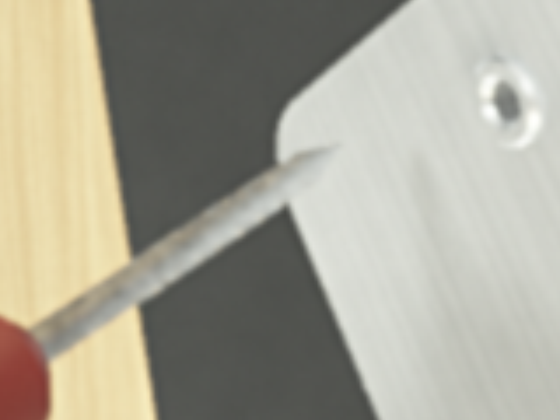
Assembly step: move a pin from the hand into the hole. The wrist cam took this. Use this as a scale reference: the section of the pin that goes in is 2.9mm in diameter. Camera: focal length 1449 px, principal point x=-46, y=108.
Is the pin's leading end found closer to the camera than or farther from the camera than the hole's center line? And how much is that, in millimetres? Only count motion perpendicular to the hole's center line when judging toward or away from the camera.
11.3 mm farther
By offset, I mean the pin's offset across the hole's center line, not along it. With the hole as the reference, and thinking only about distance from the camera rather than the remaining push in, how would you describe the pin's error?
Further from the camera than the target
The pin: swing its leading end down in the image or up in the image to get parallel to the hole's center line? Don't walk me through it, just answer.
down
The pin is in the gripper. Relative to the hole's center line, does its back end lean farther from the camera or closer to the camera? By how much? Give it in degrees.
16 deg closer
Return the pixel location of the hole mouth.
x=500, y=103
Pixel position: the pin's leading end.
x=338, y=146
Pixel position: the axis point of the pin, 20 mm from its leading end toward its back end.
x=182, y=250
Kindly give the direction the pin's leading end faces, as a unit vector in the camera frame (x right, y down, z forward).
[0.74, -0.38, 0.55]
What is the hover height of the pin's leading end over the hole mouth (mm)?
8.1
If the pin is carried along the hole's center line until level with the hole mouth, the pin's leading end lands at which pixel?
x=418, y=123
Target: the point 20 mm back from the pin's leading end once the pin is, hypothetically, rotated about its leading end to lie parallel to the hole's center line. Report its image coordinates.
x=127, y=208
